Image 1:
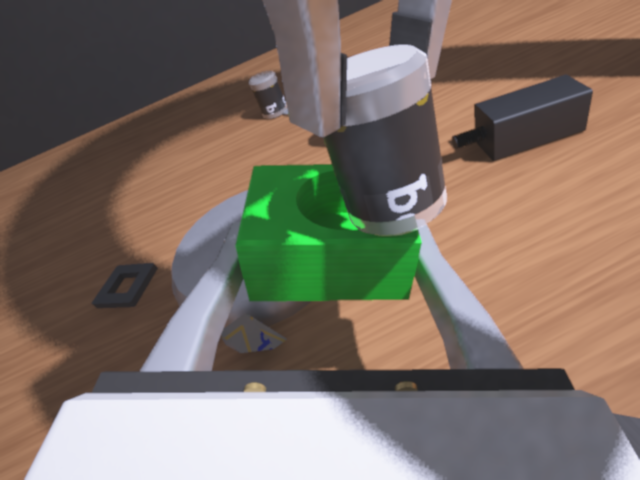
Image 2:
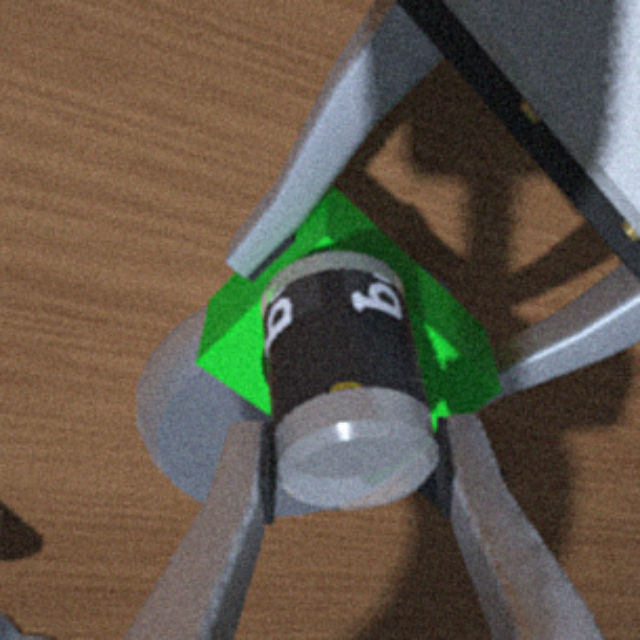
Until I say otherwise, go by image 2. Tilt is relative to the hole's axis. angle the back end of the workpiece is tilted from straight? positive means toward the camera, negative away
-17°
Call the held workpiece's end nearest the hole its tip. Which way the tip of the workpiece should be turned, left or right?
It should be turned to the right.
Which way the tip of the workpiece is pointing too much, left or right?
It points too much to the left.
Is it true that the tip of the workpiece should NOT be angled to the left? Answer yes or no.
yes
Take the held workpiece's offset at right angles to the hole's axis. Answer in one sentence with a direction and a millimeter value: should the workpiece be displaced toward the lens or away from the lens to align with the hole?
It should be displaced 21.2 mm away from the lens.
